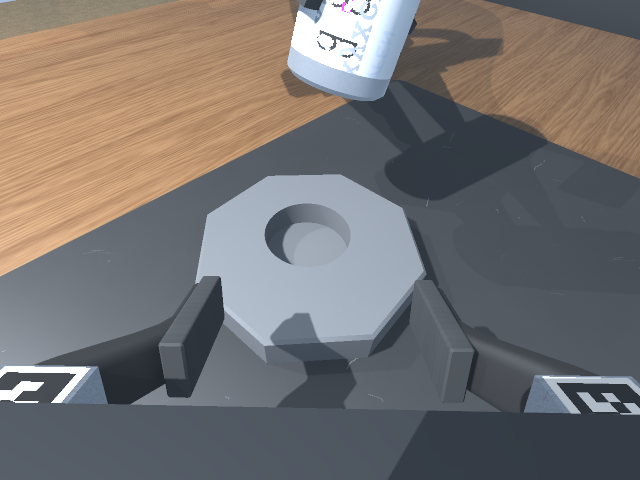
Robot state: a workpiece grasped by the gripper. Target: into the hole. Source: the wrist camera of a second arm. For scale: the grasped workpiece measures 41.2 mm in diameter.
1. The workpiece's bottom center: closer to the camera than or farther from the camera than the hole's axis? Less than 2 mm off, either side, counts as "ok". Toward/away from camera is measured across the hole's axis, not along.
Farther

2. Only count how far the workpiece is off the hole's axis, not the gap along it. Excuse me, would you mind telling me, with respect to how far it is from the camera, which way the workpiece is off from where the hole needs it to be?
Too far from the camera

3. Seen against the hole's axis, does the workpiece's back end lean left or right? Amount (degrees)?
Right, 13 degrees

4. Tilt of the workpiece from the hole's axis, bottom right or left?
Left

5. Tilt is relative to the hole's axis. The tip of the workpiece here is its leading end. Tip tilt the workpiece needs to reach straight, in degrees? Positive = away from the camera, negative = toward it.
+11°

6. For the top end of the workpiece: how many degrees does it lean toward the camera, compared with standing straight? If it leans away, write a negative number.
-11°

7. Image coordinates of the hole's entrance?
[307, 232]

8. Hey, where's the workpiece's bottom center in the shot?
[335, 82]

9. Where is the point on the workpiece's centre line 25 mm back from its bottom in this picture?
[355, 13]

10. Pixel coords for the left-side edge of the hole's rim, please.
[265, 230]

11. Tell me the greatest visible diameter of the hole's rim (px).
86 px

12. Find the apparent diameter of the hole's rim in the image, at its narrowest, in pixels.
63 px

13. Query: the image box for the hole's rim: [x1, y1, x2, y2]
[264, 203, 350, 266]

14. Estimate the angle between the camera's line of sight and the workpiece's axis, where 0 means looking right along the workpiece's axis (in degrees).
77 degrees

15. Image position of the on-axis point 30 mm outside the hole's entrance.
[309, 185]

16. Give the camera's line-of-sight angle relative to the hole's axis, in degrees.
43 degrees

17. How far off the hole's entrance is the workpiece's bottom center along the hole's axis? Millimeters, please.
64 mm

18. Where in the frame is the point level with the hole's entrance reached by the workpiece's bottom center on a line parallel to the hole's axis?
[326, 198]

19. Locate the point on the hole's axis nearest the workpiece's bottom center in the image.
[310, 113]

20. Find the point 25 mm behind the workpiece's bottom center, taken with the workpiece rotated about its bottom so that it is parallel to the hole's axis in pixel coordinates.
[340, 13]
